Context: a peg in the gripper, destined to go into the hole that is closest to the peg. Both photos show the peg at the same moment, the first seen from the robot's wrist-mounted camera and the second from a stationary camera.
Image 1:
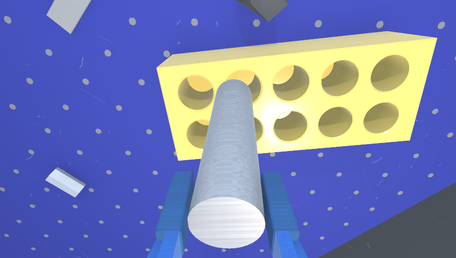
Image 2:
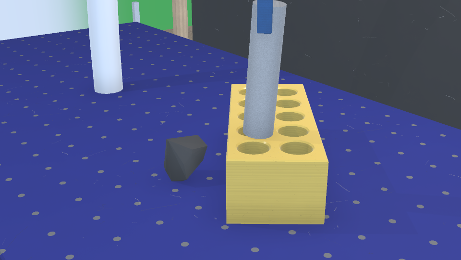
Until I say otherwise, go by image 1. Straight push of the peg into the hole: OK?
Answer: No. Swing the peg's tail end 3° right and 4° towards the camera, pivoting on its tip. Move the peg 9 mm right and 5 mm towards the camera. Then slide it straight in.
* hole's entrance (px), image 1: (243, 89)
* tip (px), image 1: (233, 96)
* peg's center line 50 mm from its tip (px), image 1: (232, 124)
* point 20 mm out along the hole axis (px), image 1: (244, 96)
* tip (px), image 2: (258, 132)
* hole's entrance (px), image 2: (252, 130)
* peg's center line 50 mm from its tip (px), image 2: (262, 86)
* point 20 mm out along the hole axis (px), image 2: (252, 111)
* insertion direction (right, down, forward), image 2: [0.00, 0.92, 0.38]
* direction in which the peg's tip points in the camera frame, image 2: [-0.06, 0.90, 0.43]
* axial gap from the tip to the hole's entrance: 1 mm
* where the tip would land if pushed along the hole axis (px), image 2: (258, 133)
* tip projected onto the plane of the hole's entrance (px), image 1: (233, 95)
